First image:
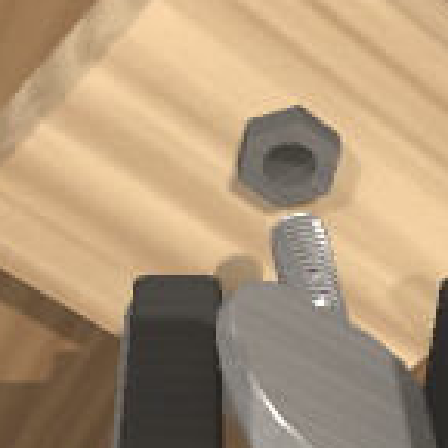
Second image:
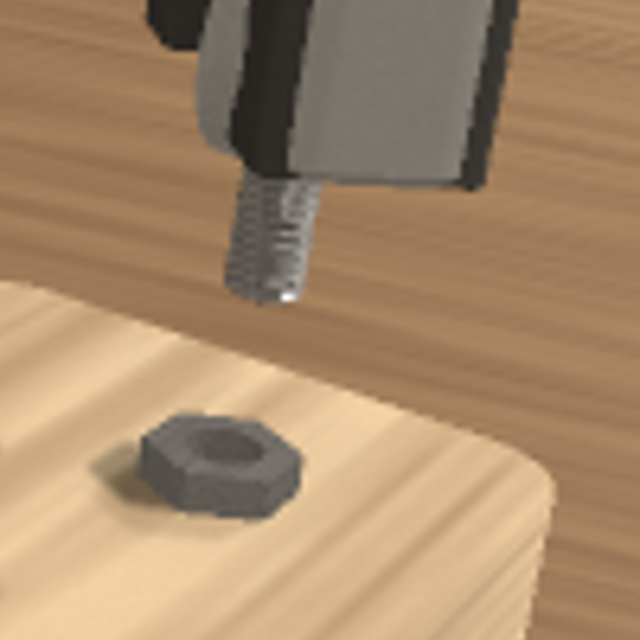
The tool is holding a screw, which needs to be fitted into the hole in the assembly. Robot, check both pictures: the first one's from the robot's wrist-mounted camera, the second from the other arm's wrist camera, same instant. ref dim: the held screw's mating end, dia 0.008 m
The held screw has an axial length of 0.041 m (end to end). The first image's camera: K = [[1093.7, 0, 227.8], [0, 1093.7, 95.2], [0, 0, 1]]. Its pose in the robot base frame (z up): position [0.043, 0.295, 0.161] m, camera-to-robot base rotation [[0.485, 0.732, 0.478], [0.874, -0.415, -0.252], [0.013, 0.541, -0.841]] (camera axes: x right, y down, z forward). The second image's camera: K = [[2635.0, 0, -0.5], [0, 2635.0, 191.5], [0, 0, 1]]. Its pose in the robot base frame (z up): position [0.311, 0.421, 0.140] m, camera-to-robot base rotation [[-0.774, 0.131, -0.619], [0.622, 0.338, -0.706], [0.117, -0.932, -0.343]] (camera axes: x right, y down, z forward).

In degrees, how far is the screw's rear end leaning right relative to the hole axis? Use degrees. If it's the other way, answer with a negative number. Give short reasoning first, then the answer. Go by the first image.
Leading end at [297, 233]
30 mm back along its center line: [337, 408]
If it were straight, that would be at [315, 404]
The difference has a component of 21.5 px right
At about 8.82 px/mm, that's 21.5 / 8.82 = 2.4 mm
Its rear end leans asin(2.4 / 30) = 5° that way, so its leading end points left
So: 5

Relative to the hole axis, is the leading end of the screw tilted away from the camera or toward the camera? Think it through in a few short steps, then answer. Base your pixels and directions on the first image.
Leading end at [297, 233]
30 mm back along its center line: [337, 408]
If it were straight, that would be at [315, 404]
The difference has a component of 6.5 px away from the camera
At about 6.03 px/mm, that's 6.5 / 6.03 = 1.1 mm
Its rear end leans asin(1.1 / 30) = 2° that way, so its leading end points toward the camera
So: Toward

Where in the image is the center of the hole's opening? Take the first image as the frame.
[289, 165]

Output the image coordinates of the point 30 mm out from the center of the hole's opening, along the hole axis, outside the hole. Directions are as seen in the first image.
[303, 305]

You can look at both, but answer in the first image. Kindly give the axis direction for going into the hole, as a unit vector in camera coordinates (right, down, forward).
[-0.01, -0.54, 0.84]

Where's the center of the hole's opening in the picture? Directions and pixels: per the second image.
[223, 446]

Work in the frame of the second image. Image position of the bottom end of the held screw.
[263, 286]

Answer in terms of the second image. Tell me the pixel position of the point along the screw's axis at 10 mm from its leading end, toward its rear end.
[278, 195]

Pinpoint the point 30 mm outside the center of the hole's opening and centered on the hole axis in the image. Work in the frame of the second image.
[269, 165]

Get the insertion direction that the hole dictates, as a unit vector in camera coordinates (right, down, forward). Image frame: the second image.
[-0.12, 0.93, 0.34]

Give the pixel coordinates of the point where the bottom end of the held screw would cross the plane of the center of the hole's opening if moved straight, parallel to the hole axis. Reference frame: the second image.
[236, 446]

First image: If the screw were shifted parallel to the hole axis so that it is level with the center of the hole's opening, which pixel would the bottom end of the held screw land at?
[289, 158]

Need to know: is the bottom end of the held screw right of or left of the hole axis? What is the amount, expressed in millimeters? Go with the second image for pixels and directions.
Right, 1.3 mm

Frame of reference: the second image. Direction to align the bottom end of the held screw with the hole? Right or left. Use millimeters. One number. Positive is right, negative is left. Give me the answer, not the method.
-1.3

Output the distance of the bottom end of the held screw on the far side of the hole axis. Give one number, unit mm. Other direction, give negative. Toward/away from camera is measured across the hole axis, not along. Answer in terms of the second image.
0.4
